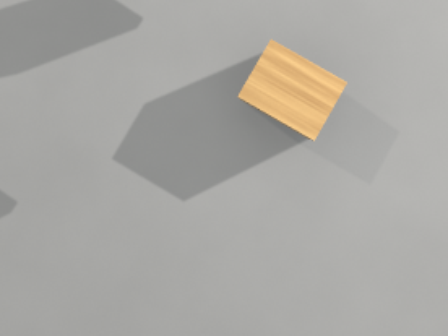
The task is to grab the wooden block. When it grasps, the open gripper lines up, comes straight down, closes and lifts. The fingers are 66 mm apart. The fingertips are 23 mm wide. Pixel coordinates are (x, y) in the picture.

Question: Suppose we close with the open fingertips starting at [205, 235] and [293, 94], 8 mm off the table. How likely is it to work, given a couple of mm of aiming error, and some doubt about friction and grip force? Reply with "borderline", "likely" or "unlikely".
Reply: unlikely
